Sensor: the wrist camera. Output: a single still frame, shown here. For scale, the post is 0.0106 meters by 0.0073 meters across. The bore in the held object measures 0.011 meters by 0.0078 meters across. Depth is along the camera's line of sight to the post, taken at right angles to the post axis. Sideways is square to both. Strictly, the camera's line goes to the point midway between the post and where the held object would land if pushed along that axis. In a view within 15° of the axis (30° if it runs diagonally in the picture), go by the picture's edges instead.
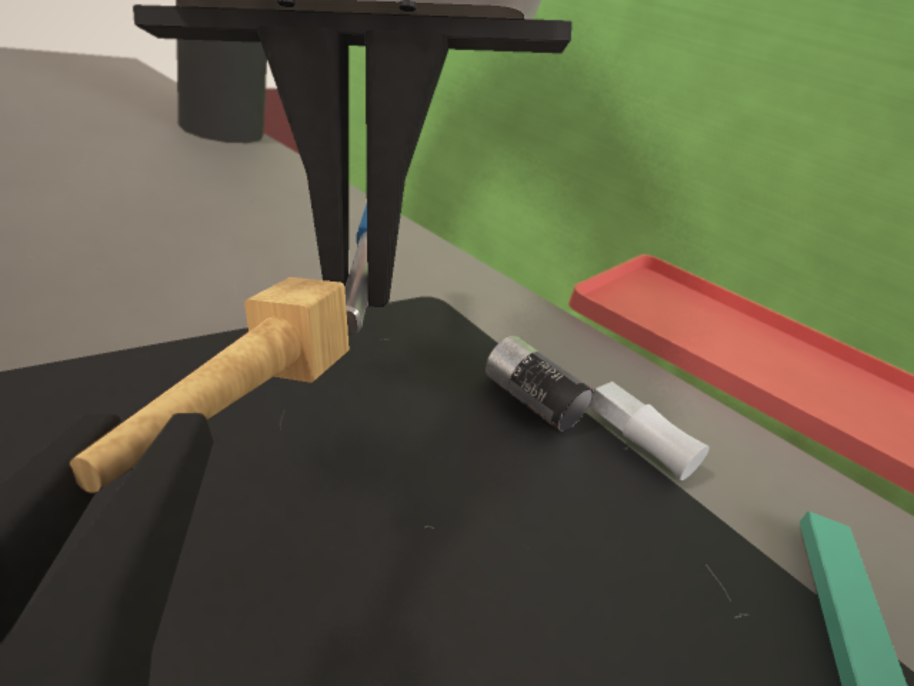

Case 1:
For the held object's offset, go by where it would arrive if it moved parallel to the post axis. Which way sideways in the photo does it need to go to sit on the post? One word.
right
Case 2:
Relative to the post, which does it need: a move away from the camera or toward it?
away
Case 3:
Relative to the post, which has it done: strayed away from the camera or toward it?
toward
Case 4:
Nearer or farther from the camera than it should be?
nearer
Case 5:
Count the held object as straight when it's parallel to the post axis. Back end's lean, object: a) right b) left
b
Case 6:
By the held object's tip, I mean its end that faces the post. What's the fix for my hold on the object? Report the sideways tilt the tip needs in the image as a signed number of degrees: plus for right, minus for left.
-20°
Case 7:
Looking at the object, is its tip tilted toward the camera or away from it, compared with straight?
away
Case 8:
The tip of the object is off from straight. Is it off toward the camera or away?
away
